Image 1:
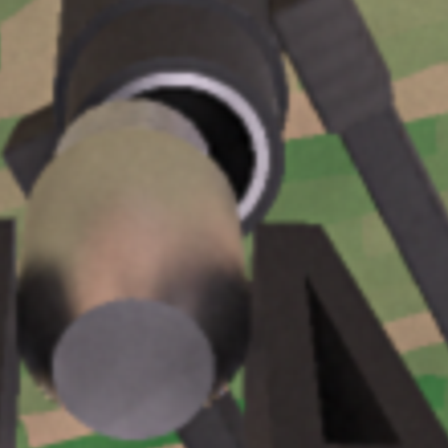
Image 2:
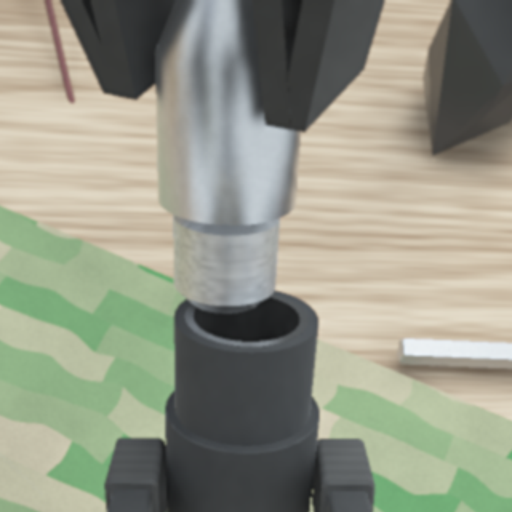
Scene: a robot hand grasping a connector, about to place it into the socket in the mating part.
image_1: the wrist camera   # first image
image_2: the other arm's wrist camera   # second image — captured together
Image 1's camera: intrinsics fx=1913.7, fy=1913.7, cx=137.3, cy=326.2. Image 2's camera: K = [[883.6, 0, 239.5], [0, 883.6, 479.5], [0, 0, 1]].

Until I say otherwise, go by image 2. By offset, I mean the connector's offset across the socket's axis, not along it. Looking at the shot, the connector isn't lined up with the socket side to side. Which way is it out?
Left
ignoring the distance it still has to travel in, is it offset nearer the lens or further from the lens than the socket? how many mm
further from the lens, 2 mm
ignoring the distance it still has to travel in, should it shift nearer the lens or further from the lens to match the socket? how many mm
nearer the lens, 2 mm
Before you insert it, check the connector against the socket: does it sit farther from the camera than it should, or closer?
Farther
